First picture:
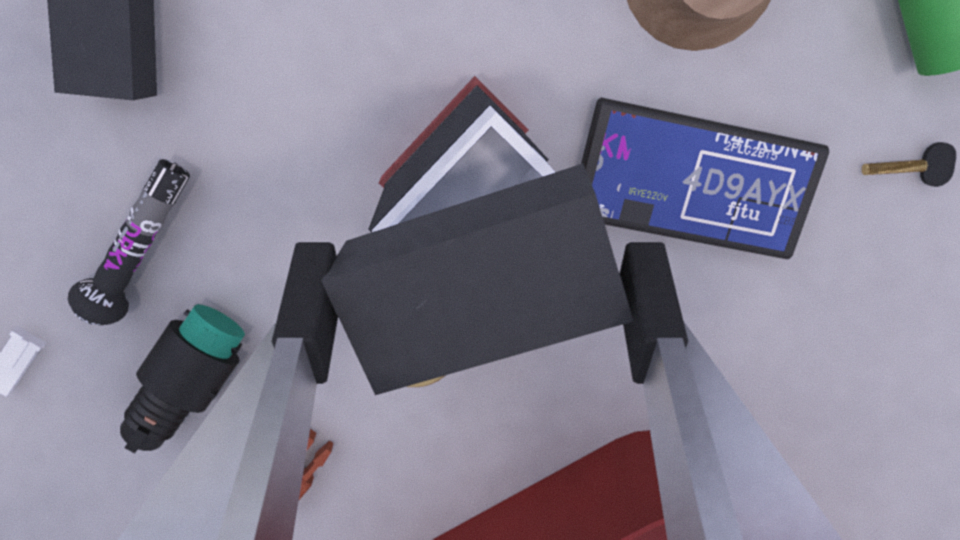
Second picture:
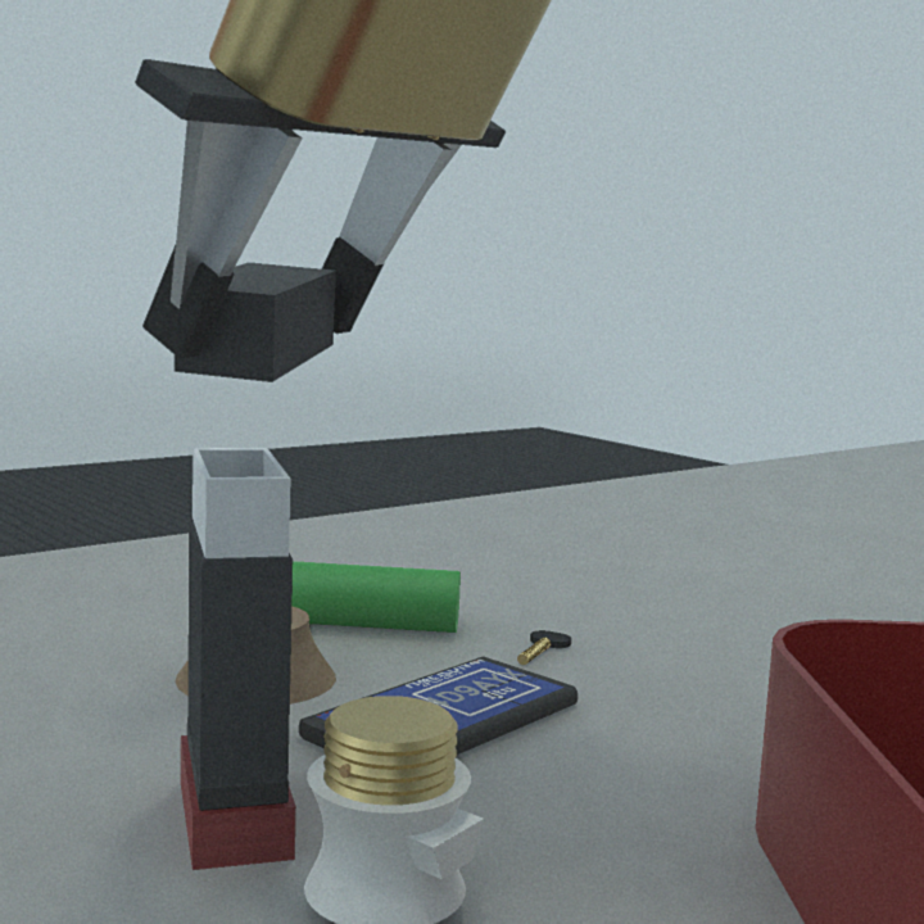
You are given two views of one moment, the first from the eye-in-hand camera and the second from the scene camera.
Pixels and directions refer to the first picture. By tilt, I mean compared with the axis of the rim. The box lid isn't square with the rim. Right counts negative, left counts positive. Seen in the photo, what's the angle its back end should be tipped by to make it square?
-5°
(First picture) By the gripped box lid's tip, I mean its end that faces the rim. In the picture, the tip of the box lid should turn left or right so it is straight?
left
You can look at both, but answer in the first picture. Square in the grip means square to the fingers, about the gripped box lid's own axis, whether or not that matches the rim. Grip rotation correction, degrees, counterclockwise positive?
-19°
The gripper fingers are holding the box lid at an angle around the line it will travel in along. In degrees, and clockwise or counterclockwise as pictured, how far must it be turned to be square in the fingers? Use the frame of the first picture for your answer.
19 degrees, clockwise
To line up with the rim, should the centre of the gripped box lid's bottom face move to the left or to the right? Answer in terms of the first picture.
left
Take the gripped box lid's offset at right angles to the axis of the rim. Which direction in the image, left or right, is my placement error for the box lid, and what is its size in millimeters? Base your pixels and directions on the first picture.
Right, 3.9 mm
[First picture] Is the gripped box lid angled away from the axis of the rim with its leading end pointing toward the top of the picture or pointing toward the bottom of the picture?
up
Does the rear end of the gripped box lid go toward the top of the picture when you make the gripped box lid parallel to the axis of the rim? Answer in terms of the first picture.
yes
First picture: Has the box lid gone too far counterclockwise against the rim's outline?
No
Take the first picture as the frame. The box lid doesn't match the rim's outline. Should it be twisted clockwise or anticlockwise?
anticlockwise
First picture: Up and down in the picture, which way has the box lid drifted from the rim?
Down
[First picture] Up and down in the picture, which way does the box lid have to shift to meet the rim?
Up
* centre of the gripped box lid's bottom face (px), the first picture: (481, 258)
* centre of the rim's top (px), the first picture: (459, 212)
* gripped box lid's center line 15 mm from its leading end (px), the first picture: (479, 286)
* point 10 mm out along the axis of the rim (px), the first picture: (460, 222)
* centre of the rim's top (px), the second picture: (238, 462)
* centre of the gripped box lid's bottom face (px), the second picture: (259, 358)
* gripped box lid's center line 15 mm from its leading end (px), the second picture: (260, 303)
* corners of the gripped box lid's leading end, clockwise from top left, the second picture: (173, 372), (247, 337), (333, 345), (273, 382)
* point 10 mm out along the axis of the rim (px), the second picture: (239, 426)
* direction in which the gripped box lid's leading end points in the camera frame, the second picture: [-0.07, 0.96, 0.28]
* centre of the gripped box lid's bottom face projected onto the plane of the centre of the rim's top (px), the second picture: (257, 462)
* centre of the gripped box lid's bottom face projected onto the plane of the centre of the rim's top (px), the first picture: (475, 224)
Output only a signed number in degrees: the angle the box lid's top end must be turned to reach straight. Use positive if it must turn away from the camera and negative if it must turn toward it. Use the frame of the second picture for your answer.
7
